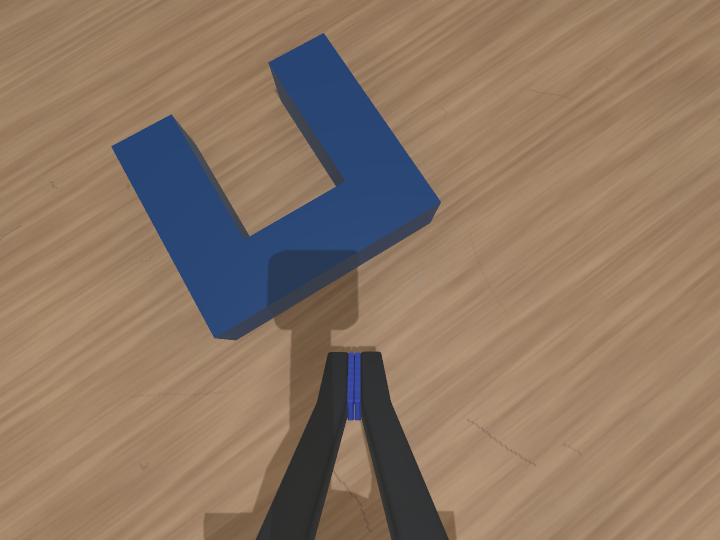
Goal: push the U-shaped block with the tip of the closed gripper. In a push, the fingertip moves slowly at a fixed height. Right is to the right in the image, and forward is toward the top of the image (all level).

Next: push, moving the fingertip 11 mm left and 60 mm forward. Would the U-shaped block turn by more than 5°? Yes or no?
Yes

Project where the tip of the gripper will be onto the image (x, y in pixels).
(325, 203)

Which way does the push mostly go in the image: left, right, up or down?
up

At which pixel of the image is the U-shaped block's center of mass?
(287, 198)

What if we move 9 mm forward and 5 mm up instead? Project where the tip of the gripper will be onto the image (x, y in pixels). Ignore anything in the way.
(354, 334)

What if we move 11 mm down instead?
(355, 361)

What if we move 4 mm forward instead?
(354, 351)
